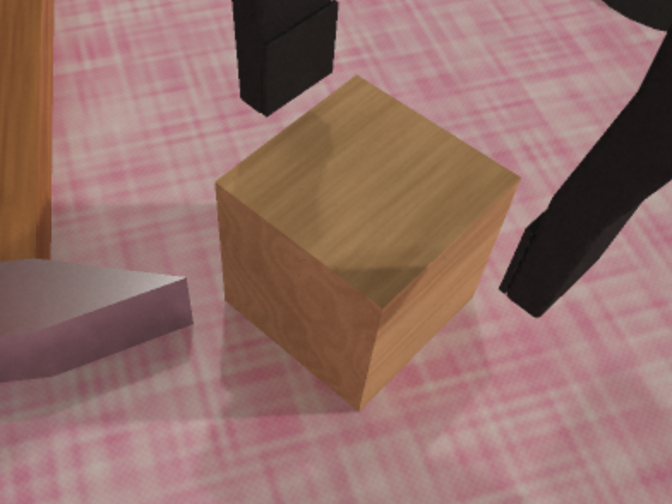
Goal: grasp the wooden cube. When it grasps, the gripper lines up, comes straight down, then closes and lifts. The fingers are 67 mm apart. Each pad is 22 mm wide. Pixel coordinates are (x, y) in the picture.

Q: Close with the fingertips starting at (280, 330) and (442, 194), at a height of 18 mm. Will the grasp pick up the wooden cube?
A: Yes.
